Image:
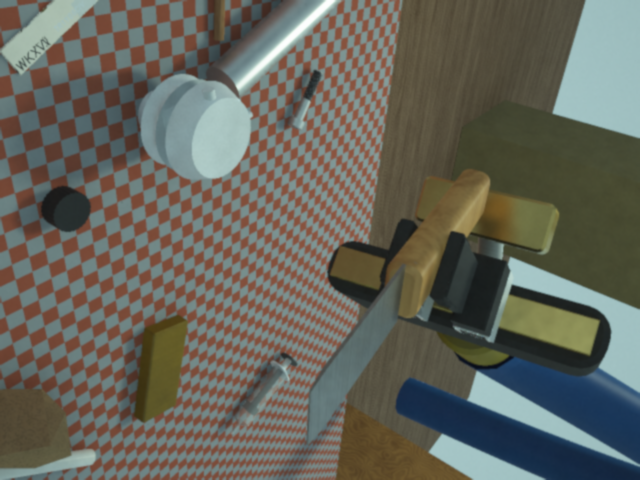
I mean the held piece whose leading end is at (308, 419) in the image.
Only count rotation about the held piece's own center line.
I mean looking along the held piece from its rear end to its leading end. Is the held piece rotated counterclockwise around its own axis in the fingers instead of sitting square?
yes

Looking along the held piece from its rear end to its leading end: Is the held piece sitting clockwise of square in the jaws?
no
